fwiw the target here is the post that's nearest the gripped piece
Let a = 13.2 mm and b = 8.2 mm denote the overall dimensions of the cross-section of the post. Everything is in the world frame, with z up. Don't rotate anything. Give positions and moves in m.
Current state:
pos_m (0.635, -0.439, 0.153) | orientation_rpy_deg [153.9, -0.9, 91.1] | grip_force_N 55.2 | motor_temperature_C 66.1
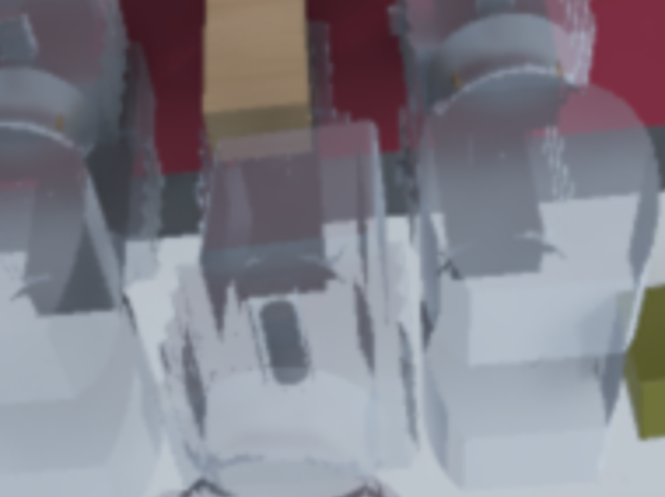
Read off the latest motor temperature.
66.1 C
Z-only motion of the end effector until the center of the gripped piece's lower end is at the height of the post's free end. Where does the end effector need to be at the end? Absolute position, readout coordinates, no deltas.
(0.635, -0.439, 0.140)
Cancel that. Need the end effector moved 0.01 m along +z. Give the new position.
(0.635, -0.439, 0.163)
